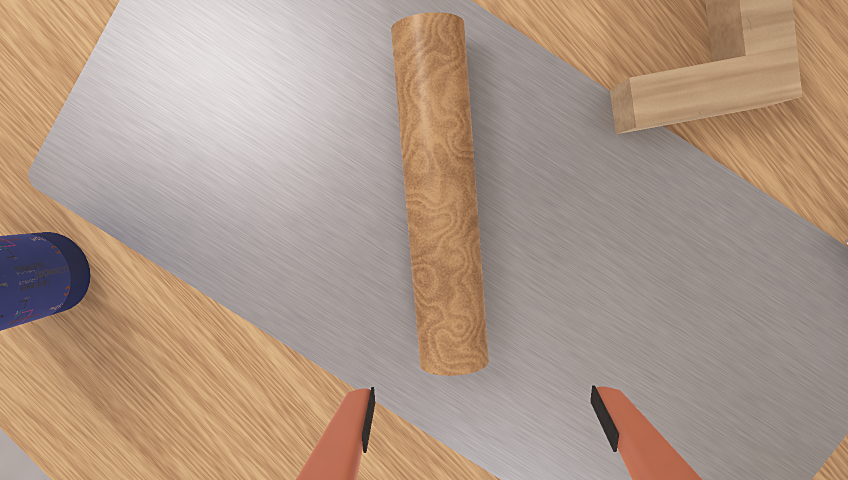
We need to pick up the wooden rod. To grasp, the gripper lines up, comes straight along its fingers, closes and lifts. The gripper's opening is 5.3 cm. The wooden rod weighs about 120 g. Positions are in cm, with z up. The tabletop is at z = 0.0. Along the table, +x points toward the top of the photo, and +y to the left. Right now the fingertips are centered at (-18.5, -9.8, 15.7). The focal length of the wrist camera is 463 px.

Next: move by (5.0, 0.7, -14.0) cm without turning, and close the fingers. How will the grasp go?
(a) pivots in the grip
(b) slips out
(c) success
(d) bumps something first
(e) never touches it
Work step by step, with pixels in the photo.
Open fingertips: (395, 195) and (494, 193)
Their height above the table: 1.8 cm
Way in: clear.
The fingers overlap it by 2.1 cm from their tips.
Width at the pads: 3.7 cm
Once gripped, the pads press on it head-on.
Weight: about 120 g
Center of mass: (441, 200)
The pads can hold that.
Answer: c
